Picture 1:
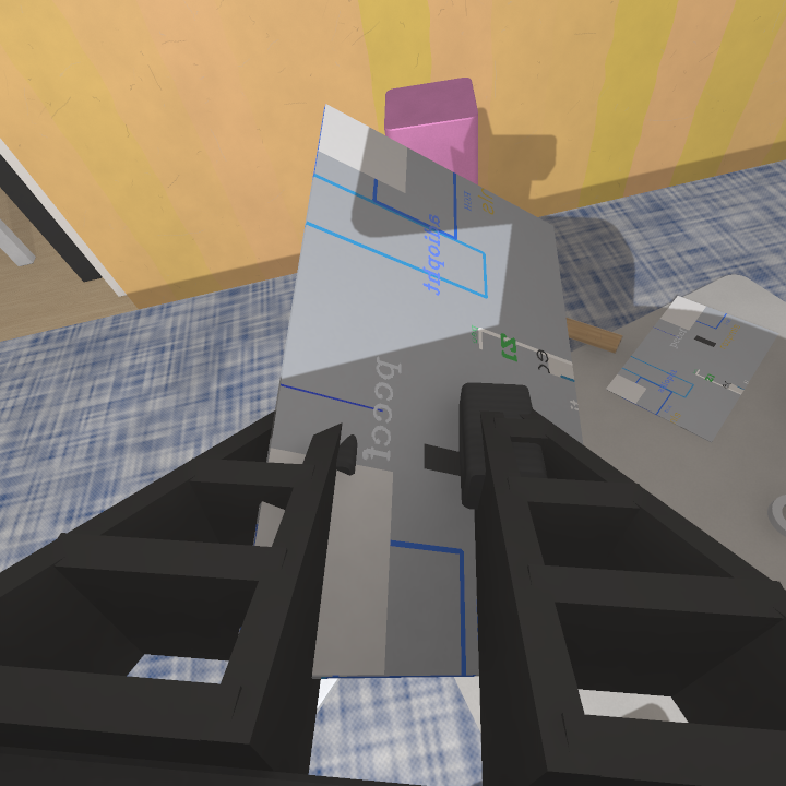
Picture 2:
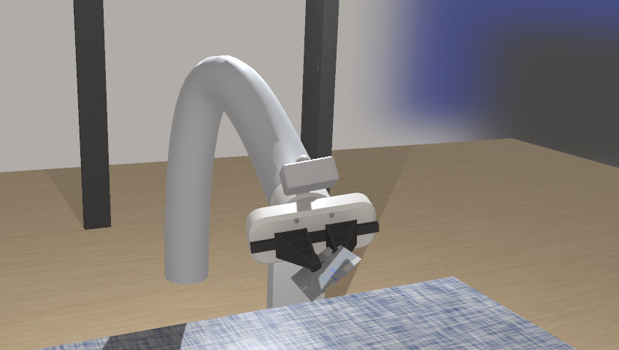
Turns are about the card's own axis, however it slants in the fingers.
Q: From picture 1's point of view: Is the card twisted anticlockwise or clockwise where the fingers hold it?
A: Clockwise

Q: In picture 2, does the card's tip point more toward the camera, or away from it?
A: Toward
